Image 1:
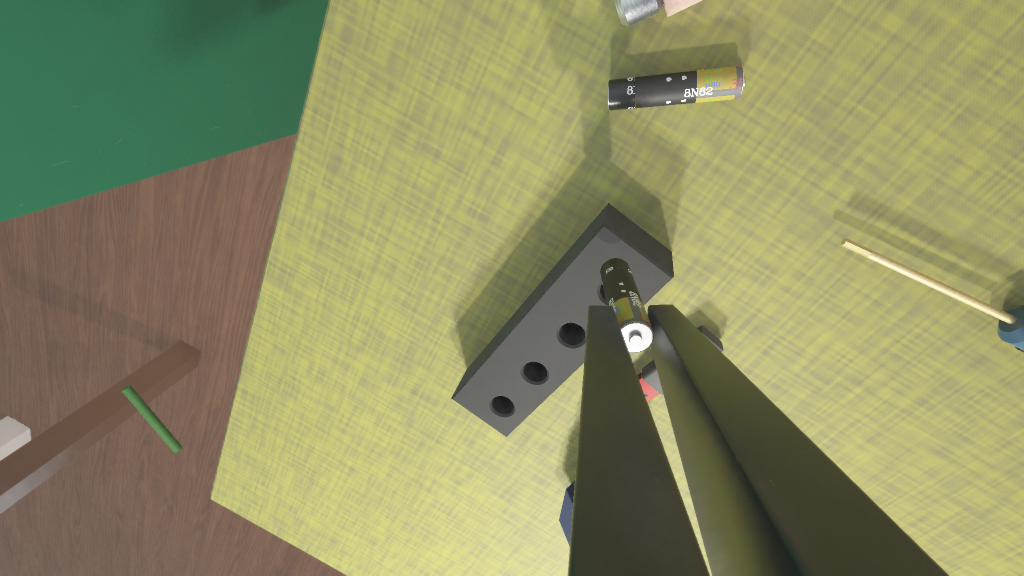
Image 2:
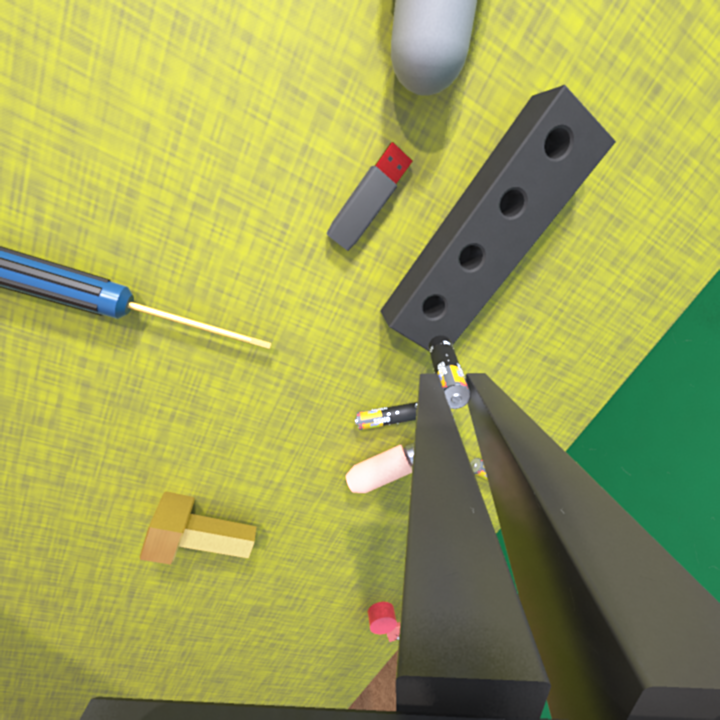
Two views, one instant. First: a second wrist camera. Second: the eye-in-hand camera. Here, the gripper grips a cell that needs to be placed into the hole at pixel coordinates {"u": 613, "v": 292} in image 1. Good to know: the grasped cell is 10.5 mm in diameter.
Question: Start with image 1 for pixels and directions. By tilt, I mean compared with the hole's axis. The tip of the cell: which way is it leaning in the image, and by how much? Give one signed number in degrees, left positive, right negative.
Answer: 10.7°
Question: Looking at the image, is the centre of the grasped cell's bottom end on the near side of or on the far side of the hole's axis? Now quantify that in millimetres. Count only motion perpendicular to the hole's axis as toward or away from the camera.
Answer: 14 mm to the near side
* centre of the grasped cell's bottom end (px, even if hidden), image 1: (614, 271)
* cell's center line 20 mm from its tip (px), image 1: (622, 297)
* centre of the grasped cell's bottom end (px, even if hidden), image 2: (439, 345)
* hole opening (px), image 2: (434, 307)
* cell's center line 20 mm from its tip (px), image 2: (446, 365)
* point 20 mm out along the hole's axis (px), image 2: (448, 322)
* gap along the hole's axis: 11 mm
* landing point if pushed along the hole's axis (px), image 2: (432, 336)
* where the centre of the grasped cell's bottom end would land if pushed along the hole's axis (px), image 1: (616, 258)
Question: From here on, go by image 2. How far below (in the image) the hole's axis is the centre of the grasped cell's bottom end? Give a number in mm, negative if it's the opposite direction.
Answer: 14
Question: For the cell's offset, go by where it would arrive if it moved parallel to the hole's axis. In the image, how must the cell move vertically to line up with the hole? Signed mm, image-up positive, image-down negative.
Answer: +14 mm
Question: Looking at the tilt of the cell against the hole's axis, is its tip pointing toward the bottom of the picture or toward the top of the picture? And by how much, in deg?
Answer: 0.8° up
